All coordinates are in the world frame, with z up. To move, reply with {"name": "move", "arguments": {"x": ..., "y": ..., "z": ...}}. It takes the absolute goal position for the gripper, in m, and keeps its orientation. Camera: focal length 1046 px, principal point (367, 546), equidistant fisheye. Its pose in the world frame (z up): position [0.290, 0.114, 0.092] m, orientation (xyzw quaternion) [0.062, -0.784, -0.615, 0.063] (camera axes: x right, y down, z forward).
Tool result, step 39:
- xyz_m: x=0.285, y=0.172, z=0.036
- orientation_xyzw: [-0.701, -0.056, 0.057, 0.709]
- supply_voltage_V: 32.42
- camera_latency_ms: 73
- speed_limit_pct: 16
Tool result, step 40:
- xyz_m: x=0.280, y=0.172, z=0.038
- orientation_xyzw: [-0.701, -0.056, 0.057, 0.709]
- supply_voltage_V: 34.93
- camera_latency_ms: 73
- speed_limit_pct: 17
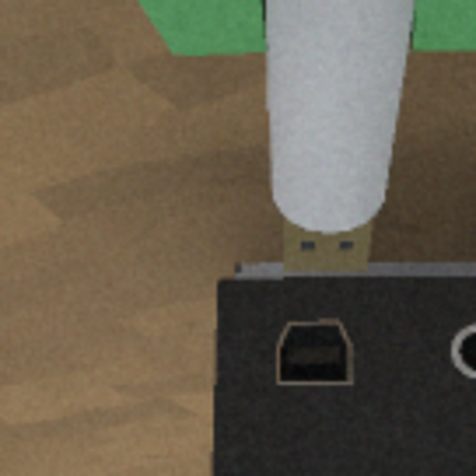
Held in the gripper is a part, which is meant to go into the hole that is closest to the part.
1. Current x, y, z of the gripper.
x=0.280, y=0.172, z=0.038

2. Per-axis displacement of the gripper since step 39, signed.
x=-0.005, y=0.000, z=0.002

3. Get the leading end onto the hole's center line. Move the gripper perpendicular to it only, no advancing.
{"name": "move", "arguments": {"x": 0.282, "y": 0.172, "z": 0.037}}
